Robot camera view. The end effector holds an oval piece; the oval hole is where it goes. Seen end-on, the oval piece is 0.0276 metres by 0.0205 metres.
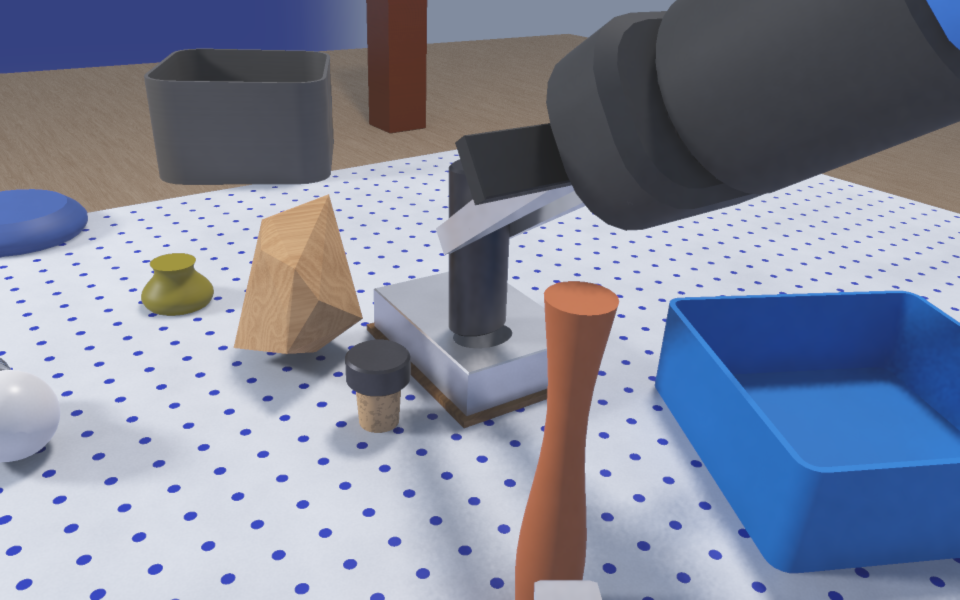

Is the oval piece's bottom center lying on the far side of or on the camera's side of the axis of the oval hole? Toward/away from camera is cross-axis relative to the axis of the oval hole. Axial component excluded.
Far side
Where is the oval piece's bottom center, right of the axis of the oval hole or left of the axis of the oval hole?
Left
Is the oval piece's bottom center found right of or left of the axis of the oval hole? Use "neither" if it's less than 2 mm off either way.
Left
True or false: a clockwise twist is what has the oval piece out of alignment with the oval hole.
False
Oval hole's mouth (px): x=483, y=335
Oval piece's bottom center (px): x=477, y=324
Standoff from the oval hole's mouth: 2.7 mm
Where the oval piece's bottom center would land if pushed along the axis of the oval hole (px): x=477, y=330
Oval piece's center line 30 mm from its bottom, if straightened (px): x=480, y=262
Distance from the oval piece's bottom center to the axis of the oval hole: 5.0 mm
